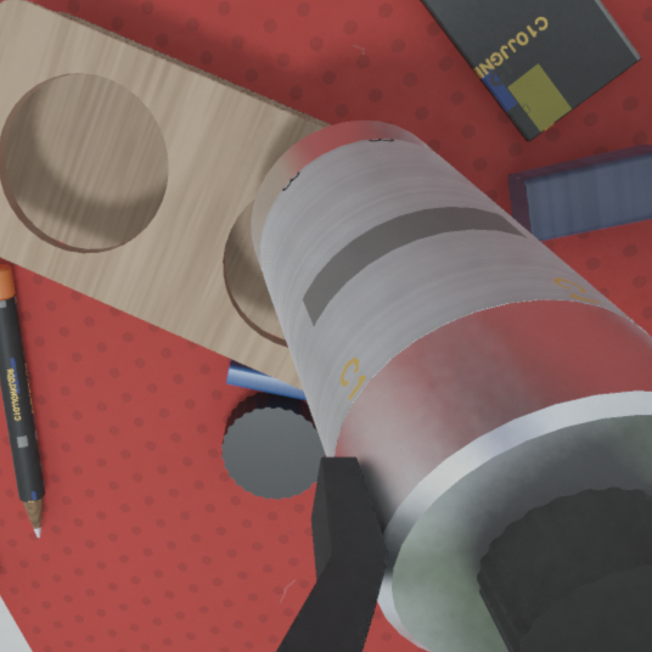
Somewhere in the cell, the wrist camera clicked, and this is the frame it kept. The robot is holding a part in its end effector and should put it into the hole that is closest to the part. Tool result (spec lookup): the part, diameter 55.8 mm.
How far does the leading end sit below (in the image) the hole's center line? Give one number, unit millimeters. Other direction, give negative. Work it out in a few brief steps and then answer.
Leading end at [346, 215], hole at [312, 266]
Gap along the axis ≈ 17.3 mm
Pushed straight in, it lands at [342, 205]
Its miss has a component of 62.0 px up in the image
Scale that way ≈ 3.14 px/mm
Offset = 62.0 / 3.14 = 19.7 mm
=> -19.7
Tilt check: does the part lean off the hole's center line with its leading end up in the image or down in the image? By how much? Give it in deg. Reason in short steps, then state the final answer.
Leading end at [346, 215]
50 mm back along its center line: [404, 301]
If it were straight, that would be at [362, 253]
The difference has a component of 48.7 px down in the image
At about 4.34 px/mm, that's 48.7 / 4.34 = 11.2 mm
Its tail end leans asin(11.2 / 50) = 13° that way, so its leading end points up in the image
=> up, 13°
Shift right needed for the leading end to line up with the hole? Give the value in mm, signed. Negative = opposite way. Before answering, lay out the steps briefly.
Leading end at [346, 215], hole at [312, 266]
Gap along the axis ≈ 17.3 mm
Pushed straight in, it lands at [342, 205]
Its miss has a component of 25.6 px right
Scale that way ≈ 3.25 px/mm
Offset = 25.6 / 3.25 = 7.9 mm
=> -7.9
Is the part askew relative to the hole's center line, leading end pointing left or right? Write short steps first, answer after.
Leading end at [346, 215]
50 mm back along its center line: [404, 301]
If it were straight, that would be at [362, 253]
The difference has a component of 48.4 px right
At about 4.63 px/mm, that's 48.4 / 4.63 = 10.5 mm
Its tail end leans asin(10.5 / 50) = 12° that way, so its leading end points left
=> left
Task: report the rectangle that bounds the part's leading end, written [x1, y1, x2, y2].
[257, 126, 436, 293]
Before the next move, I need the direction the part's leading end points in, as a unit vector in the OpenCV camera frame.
[-0.04, -0.52, 0.85]
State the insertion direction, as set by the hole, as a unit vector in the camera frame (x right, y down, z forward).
[0.18, -0.31, 0.93]
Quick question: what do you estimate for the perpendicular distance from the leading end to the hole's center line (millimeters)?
21.3 mm
